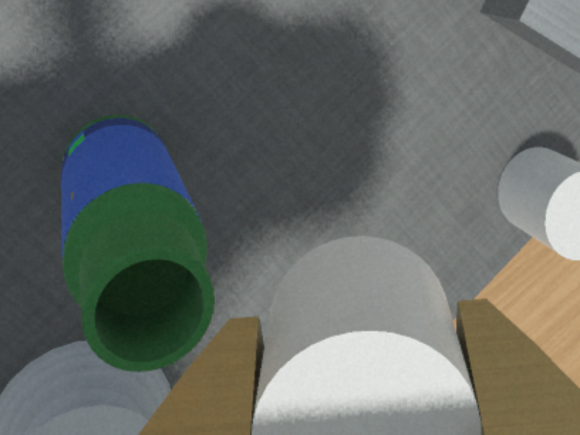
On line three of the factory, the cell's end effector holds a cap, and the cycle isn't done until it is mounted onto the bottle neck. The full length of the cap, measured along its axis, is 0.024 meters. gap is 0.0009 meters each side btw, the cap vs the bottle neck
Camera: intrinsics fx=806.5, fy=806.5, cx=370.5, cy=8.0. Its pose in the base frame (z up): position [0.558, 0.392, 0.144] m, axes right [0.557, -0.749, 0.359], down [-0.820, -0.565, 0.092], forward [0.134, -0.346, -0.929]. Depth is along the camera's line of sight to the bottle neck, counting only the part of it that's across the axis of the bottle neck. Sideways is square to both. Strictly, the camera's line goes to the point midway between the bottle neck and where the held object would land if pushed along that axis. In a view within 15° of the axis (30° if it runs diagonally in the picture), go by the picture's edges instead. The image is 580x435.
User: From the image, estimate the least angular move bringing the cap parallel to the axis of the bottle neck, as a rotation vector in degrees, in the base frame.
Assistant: [14, 12, 0]
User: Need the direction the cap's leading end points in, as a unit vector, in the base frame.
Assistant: [0.21, -0.24, -0.95]
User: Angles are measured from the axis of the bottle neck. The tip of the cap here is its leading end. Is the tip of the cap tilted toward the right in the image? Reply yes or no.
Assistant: yes
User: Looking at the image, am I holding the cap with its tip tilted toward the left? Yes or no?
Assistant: No
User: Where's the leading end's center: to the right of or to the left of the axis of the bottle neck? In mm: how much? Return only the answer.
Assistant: right, 24 mm
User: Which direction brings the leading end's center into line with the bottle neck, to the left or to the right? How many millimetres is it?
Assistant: left, 24 mm
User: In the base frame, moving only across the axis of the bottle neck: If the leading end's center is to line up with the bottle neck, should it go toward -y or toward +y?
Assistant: +y
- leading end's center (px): (359, 321)
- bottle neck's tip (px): (150, 310)
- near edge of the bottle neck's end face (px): (122, 257)
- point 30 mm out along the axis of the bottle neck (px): (179, 432)
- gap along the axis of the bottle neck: 19 mm
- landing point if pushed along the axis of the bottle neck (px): (316, 265)
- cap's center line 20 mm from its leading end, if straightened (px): (423, 404)
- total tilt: 18 deg
